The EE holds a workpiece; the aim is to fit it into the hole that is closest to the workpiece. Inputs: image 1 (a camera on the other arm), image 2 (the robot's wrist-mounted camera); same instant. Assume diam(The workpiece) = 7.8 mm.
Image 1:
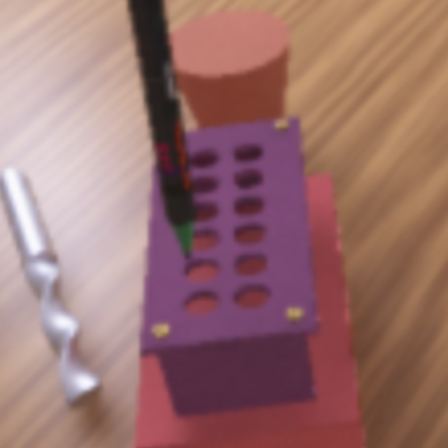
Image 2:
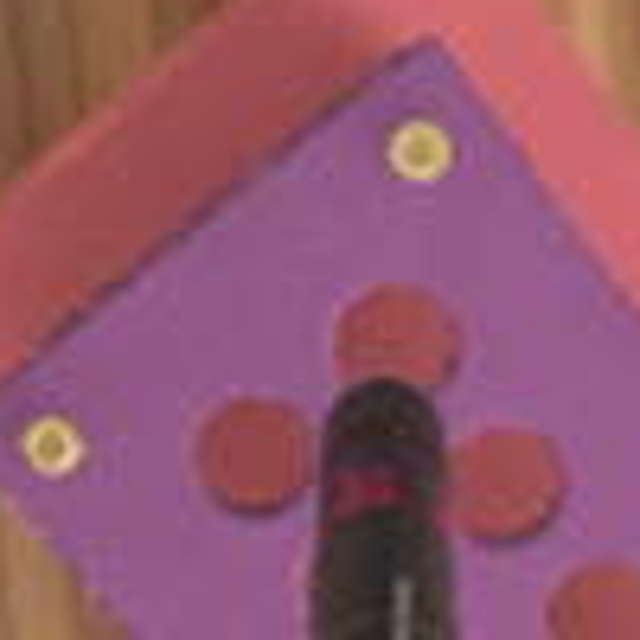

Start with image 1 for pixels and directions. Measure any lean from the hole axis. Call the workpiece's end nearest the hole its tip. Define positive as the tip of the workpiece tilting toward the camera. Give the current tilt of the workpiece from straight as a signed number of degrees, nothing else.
2
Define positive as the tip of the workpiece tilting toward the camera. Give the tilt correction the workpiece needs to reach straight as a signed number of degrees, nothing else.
-2
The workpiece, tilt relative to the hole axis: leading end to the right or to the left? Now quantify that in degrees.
Left, 4°
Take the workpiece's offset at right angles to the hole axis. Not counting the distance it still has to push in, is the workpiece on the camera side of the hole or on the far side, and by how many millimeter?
On the camera side, 1.8 mm.
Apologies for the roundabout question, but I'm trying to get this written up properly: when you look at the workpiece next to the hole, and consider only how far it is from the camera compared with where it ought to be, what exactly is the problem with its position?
It's too close to the camera
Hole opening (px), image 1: (201, 302)
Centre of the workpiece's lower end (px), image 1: (188, 261)
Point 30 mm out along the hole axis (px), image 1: (177, 208)
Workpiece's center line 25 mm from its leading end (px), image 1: (174, 174)
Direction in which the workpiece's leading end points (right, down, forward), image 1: [0.03, 0.74, 0.67]
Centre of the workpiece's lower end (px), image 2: (384, 374)
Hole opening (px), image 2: (393, 347)
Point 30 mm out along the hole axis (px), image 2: (405, 453)
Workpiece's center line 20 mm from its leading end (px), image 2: (384, 475)
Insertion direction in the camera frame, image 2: [-0.02, -0.42, 0.91]
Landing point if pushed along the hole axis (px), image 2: (379, 325)
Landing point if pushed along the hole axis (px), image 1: (200, 307)
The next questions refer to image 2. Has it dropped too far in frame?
No
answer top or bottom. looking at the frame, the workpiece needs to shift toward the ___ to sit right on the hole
bottom
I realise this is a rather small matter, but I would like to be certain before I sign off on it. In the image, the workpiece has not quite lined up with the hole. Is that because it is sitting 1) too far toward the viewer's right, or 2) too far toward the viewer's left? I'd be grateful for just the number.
2
